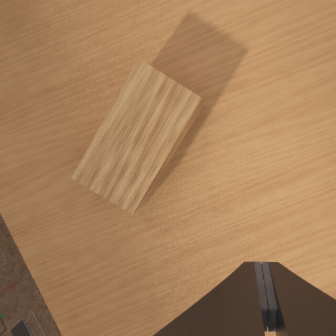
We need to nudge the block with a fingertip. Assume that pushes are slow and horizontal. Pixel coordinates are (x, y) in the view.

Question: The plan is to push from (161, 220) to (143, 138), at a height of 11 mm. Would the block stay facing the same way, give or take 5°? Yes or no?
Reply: No
